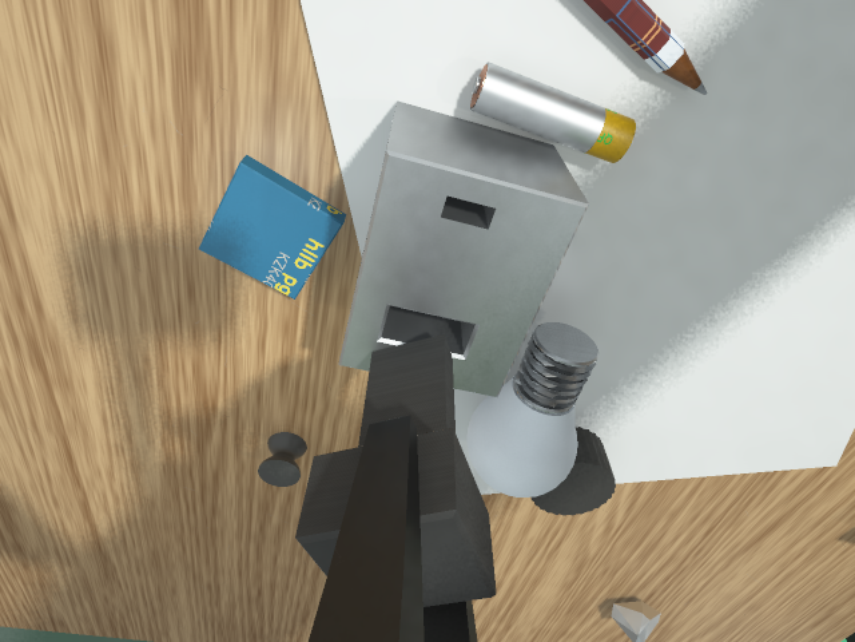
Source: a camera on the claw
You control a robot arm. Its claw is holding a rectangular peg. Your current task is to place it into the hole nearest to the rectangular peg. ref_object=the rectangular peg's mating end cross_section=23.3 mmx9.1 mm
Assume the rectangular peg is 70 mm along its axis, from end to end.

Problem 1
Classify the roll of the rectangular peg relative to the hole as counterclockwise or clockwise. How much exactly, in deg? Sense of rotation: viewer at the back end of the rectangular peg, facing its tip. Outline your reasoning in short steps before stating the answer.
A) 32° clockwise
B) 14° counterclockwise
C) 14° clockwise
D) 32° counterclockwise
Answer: Across its tip, its midline runs from (379, 360) to (445, 344)
Matched to the hole, that would run from (378, 345) to (445, 359)
So it's rolled about 32° counterclockwise
So: D
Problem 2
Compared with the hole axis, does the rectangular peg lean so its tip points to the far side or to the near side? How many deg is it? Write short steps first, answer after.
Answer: If it were straight, the rectangular peg would be seen about 39° from end-on
It's seen about 40° from end-on
Its back end leans 40 - 39 = 1° to the far side, so its tip points to the near side
So: Near side, 1°
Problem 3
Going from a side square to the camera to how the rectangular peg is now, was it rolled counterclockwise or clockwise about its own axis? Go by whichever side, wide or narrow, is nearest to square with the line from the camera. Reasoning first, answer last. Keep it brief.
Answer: Across its tip, its midline runs from (379, 360) to (445, 344)
Square to the camera, that would run from (377, 350) to (447, 354)
So it's rolled about 21° counterclockwise
So: Counterclockwise
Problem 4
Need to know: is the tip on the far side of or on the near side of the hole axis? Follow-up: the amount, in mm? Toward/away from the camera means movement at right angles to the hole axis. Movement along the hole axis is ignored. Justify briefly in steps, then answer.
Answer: Tip at (412, 352), hole at (427, 333)
Gap along the axis ≈ 0.3 mm
Pushed straight in, it lands at (412, 351)
Its miss has a component of 19.1 px to the far side
Scale that way ≈ 2.56 px/mm
Offset = 19.1 / 2.56 = 7.5 mm
So: Far side, 7.5 mm
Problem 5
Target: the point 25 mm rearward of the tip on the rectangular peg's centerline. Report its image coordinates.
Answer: (409, 410)
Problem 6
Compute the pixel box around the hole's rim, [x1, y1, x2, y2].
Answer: [380, 307, 475, 357]
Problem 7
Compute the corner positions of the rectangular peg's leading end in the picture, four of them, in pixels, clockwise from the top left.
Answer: (375, 351), (442, 335), (449, 353), (383, 368)
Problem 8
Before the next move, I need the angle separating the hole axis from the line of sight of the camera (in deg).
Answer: 37°
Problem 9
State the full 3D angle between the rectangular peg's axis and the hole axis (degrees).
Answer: 1°
